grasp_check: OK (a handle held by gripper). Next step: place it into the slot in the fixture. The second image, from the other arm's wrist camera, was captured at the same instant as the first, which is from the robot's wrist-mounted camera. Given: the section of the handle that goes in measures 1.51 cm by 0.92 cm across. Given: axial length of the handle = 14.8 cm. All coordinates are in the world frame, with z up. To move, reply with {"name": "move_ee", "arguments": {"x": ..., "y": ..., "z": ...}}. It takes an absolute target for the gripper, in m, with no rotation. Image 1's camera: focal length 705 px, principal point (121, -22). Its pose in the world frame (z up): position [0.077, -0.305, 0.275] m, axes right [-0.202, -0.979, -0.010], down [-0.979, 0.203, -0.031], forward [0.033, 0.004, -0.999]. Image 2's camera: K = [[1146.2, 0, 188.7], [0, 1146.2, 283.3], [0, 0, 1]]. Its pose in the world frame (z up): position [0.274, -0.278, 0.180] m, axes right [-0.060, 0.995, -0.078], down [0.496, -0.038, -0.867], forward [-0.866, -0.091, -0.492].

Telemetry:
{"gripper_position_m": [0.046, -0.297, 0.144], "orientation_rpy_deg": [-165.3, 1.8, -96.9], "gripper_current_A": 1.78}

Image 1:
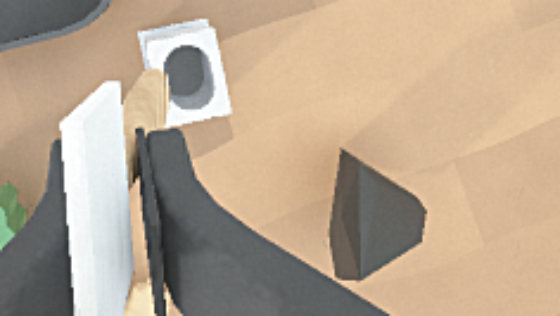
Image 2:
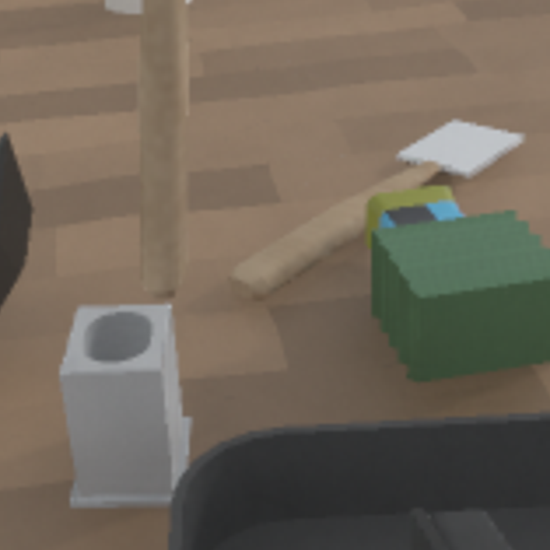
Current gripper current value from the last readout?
1.78 A

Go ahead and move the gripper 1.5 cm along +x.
{"name": "move_ee", "arguments": {"x": 0.061, "y": -0.297, "z": 0.144}}

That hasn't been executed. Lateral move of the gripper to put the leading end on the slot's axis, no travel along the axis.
{"name": "move_ee", "arguments": {"x": 0.046, "y": -0.309, "z": 0.144}}
